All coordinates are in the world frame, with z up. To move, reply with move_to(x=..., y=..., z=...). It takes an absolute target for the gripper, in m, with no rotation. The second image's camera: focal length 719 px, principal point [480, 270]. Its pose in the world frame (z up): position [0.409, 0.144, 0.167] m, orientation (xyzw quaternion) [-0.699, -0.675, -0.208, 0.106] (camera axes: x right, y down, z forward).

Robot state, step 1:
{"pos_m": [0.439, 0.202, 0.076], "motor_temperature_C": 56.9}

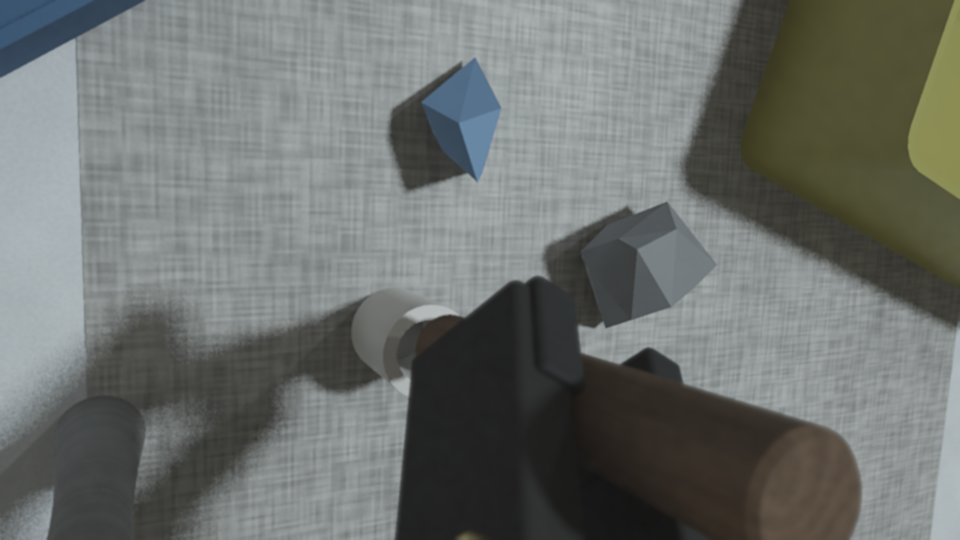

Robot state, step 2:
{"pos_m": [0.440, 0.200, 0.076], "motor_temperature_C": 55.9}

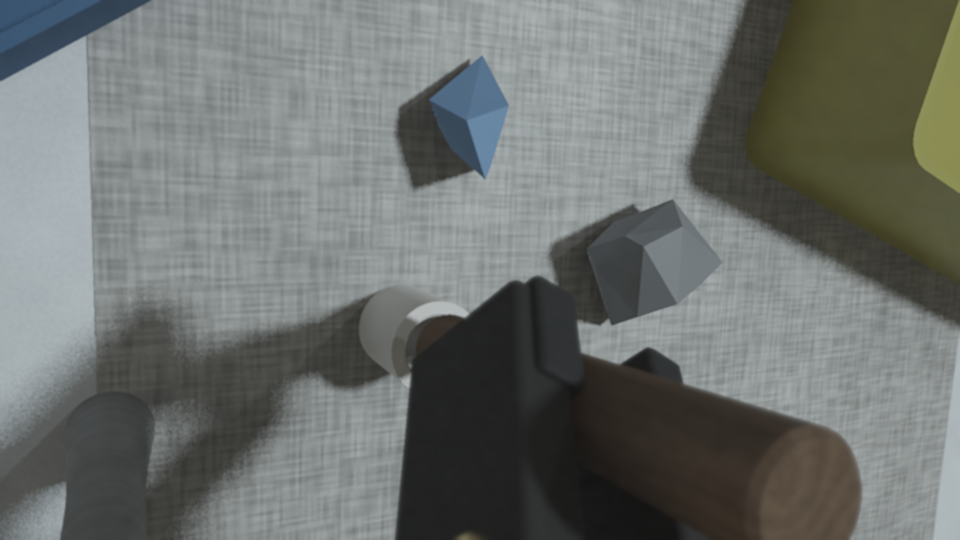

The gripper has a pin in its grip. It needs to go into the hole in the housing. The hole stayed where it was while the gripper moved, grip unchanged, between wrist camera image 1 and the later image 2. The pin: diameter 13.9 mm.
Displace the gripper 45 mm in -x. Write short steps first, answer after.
Now at [0.440, 0.200, 0.076]
Move by [-0.045, 0.000, 0.000]
x: 0.440 - 0.045 = 0.395
y: 0.200 + 0.000 = 0.200
z: 0.076 + 0.000 = 0.076
So: move_to(x=0.395, y=0.200, z=0.076)
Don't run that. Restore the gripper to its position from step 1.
move_to(x=0.439, y=0.202, z=0.076)
